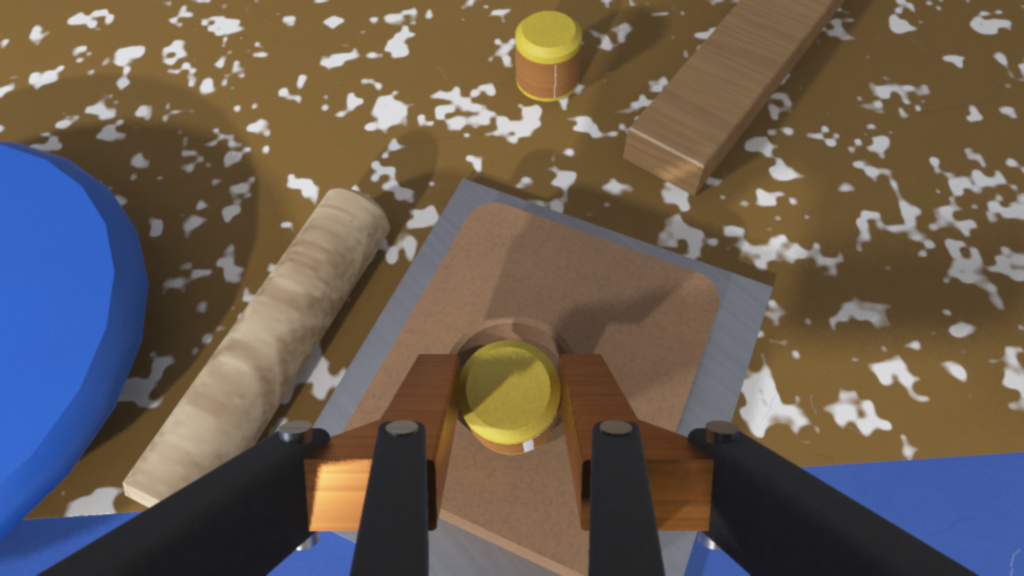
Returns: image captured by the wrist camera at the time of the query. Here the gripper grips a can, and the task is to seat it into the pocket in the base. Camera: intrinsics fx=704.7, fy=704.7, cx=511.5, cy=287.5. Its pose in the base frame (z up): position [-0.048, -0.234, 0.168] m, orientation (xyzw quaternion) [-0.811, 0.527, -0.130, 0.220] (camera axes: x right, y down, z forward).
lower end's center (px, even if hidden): [512, 408]
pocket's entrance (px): [511, 376]
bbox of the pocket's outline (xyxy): [448, 320, 573, 437]
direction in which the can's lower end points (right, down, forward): [0.04, 0.35, 0.94]
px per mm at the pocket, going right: 4.3
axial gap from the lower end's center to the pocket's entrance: 2.9 mm
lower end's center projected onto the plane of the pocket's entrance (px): [512, 413]
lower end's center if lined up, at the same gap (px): [510, 371]

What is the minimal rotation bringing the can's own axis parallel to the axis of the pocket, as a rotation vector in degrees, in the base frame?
[-3, 9, 0]

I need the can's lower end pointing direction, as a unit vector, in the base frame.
[0.16, 0.05, -0.99]

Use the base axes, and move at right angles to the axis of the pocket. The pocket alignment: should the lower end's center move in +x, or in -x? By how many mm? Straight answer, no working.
8.0 mm +x

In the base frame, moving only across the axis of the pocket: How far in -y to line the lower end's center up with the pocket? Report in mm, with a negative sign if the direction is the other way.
-4.0

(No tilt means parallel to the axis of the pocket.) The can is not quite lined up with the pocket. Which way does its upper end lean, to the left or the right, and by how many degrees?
To the left, 2°

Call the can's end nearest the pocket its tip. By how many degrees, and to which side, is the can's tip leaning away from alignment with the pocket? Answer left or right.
2 degrees, right

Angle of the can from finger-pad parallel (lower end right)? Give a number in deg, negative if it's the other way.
2

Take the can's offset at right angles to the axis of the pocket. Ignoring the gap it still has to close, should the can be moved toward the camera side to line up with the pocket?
No

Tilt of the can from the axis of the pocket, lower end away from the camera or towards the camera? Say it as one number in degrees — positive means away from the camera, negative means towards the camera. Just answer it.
9

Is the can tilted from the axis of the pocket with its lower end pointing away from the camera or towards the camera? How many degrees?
9 deg away
